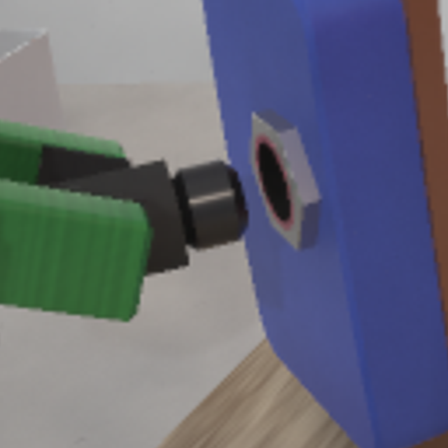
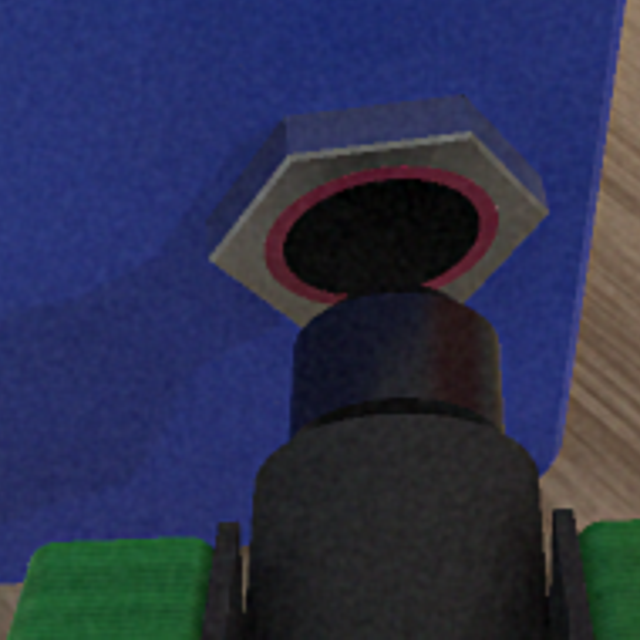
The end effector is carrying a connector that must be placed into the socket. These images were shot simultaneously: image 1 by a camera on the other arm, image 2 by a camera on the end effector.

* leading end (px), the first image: (241, 197)
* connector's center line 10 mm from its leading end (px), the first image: (194, 208)
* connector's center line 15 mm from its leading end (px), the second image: (397, 499)
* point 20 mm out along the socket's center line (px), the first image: (184, 209)

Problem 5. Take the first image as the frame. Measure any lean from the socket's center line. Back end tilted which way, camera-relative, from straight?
Away from the camera.

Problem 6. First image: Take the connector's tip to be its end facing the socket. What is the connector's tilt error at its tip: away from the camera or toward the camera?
The tip is off by 7° toward the camera.

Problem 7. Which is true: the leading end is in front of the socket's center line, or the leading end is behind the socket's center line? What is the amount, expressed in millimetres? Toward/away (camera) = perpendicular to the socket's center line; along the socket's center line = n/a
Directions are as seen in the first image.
0.3 mm behind
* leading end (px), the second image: (396, 323)
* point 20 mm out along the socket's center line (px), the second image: (415, 458)
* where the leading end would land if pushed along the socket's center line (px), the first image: (275, 187)

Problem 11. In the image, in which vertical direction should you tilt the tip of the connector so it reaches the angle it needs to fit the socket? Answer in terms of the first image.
Up

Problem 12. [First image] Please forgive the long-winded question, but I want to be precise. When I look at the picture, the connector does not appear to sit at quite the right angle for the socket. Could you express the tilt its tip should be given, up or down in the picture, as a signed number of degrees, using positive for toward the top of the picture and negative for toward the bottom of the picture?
+4°
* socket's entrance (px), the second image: (382, 239)
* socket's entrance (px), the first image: (273, 182)
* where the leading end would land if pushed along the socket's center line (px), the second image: (384, 246)
